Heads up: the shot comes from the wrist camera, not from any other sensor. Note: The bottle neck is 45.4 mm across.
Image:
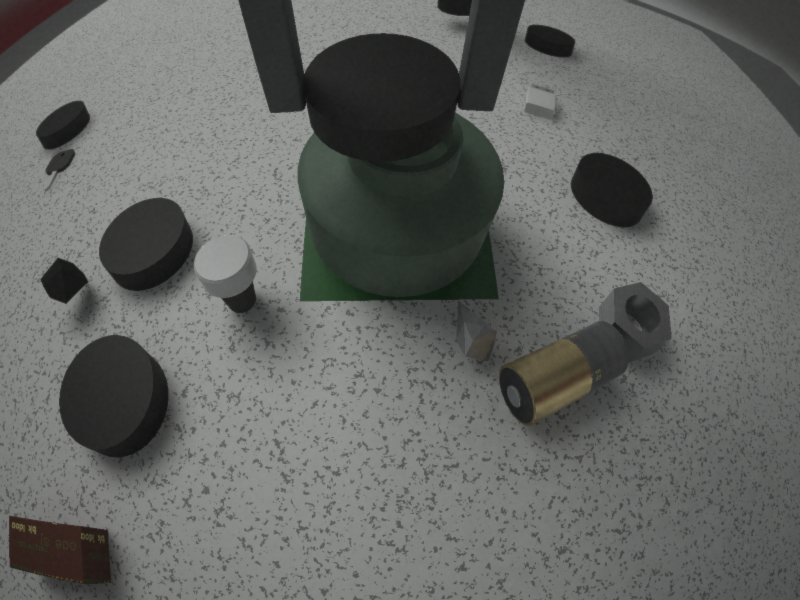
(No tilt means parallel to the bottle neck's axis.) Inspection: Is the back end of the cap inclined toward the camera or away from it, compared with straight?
The back end is inclined 3° toward the camera.

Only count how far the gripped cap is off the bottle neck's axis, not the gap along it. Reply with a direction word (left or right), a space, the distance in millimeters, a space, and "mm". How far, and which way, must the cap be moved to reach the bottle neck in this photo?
right 9.1 mm

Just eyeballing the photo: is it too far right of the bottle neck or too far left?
It's too far left.

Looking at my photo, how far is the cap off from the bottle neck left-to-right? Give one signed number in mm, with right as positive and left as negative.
-9.1 mm

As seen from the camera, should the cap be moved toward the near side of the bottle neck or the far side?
far

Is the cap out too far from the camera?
No
